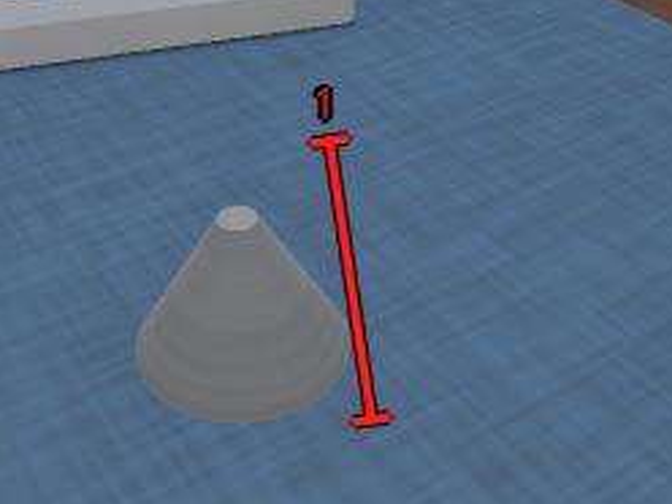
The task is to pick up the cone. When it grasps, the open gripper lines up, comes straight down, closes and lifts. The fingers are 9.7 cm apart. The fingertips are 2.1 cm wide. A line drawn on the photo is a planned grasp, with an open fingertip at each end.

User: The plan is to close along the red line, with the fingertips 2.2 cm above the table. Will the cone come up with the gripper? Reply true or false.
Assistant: false
